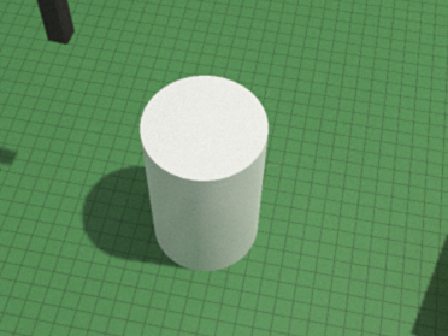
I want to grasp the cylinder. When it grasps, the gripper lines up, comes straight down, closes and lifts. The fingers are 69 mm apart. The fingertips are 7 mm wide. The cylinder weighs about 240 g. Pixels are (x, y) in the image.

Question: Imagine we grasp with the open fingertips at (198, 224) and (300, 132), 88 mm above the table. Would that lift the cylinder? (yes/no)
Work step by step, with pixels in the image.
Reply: Way in: clear.
The fingers overlap it by 10 mm from their tips.
They only catch its edge, so the first finger pushes it aside.
Answer: no
